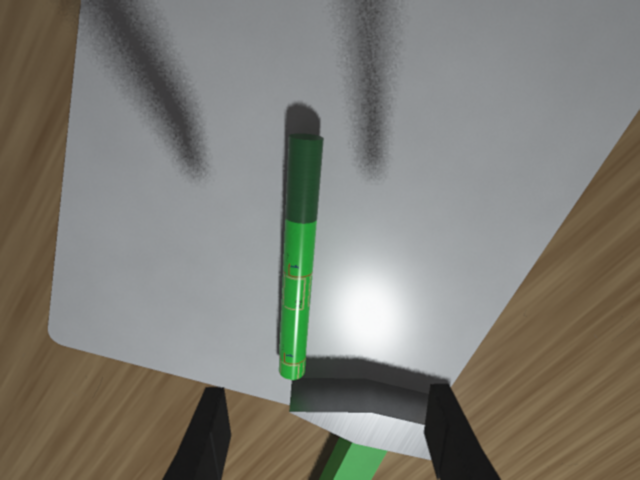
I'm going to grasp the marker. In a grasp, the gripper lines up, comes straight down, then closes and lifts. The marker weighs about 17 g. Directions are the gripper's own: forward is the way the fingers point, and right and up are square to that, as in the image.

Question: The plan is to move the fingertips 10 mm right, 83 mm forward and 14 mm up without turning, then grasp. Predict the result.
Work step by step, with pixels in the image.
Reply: Open fingertips: [275, 265] and [407, 263]
Their height above the table: 7 mm
Way in: clear.
The fingers overlap it by 9 mm from their tips.
Width at the pads: 15 mm
Once gripped, the pads press on it head-on.
Weight: about 17 g
Center of mass: [298, 269], 2 mm horizontally from the middle of where it's gripped
The pads can hold that.
Answer: It's held firmly, and lifts cleanly.
